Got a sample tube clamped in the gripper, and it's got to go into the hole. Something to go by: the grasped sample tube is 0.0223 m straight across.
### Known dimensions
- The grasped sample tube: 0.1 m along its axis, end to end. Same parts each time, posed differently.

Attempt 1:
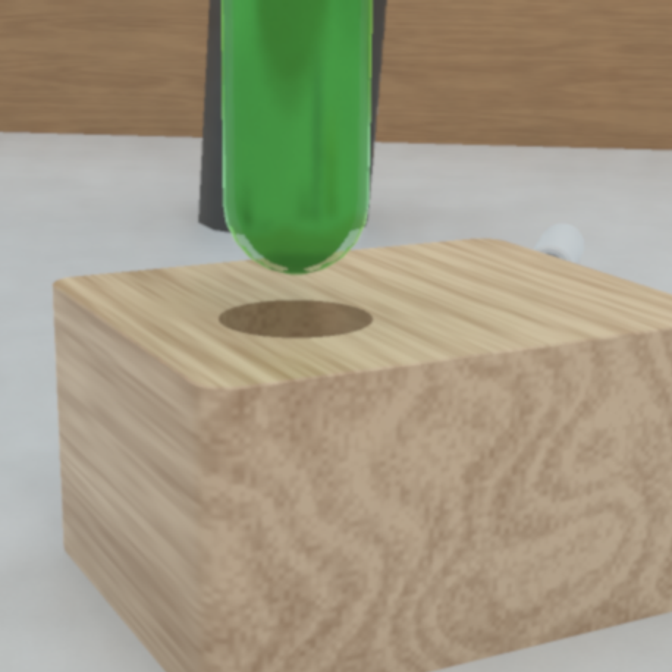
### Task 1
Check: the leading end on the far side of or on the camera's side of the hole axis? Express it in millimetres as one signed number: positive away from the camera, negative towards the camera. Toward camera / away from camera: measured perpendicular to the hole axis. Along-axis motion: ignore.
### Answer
0.0
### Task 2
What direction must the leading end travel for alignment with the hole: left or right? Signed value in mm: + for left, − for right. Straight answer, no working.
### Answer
0.0

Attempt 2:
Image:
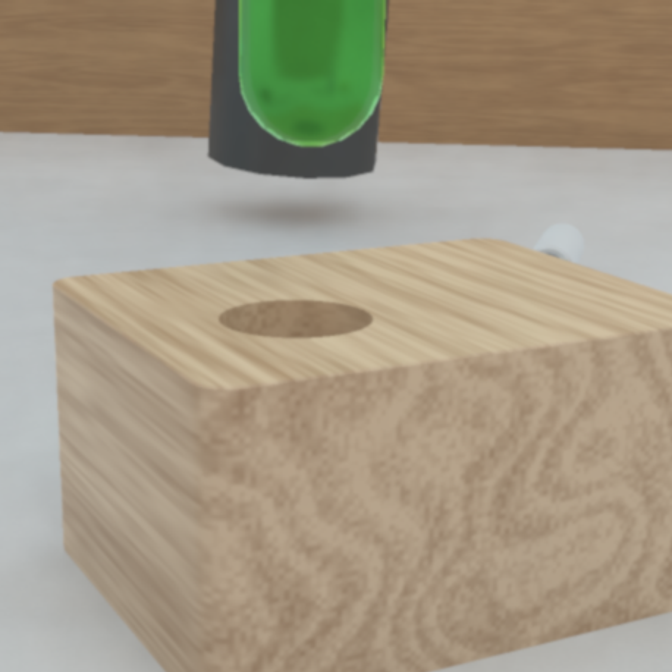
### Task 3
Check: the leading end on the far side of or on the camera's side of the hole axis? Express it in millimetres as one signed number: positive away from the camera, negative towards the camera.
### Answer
+6.2
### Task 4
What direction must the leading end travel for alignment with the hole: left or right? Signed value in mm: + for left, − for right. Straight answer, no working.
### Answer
+2.1

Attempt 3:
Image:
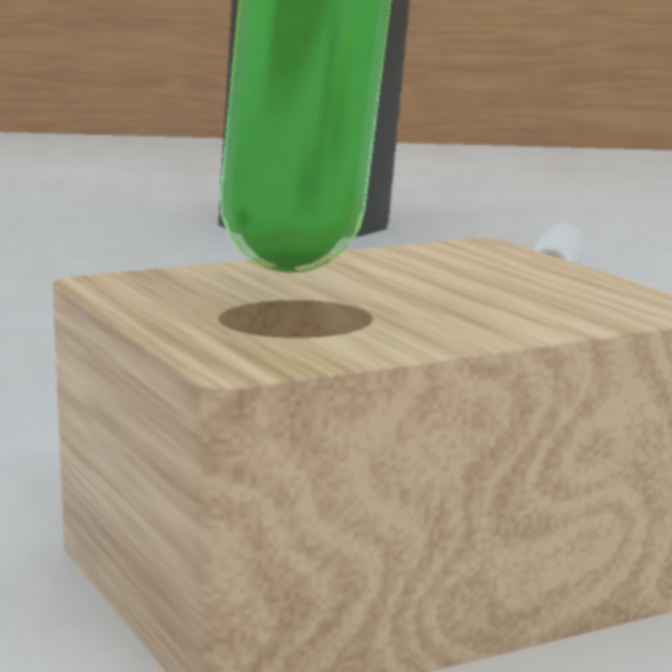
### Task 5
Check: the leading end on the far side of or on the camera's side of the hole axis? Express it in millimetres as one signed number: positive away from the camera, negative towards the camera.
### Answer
+0.6
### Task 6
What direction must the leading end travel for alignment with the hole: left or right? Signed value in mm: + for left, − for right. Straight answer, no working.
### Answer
-1.8

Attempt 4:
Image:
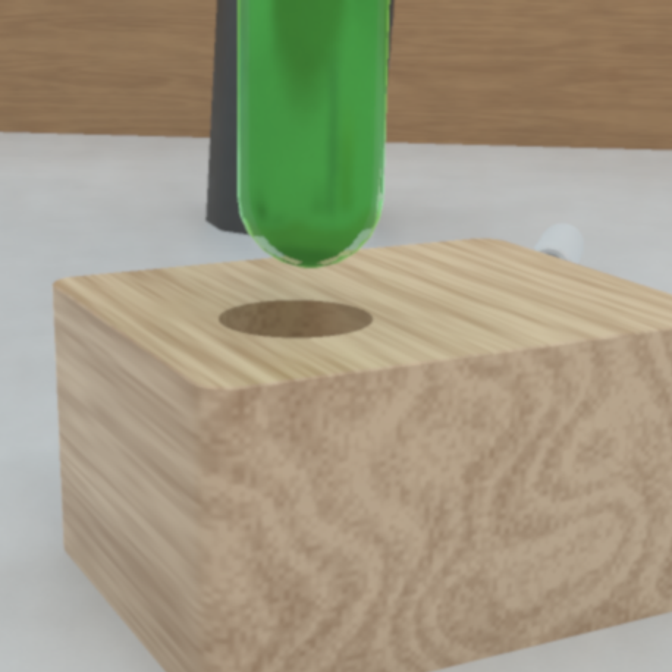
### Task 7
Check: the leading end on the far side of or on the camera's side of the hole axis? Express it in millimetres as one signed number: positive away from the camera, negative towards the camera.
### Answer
-1.4
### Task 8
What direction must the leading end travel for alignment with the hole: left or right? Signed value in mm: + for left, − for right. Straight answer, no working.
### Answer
+2.2
